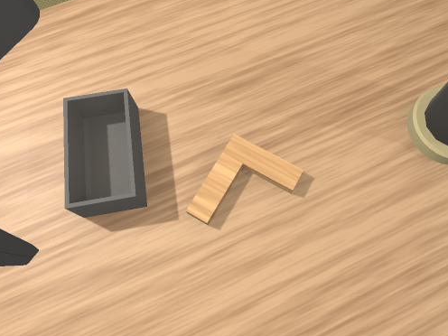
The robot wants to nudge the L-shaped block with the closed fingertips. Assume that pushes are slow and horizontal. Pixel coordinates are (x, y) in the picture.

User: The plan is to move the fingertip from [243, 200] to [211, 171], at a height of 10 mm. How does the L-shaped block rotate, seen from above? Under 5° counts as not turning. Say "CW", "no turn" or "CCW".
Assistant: CW
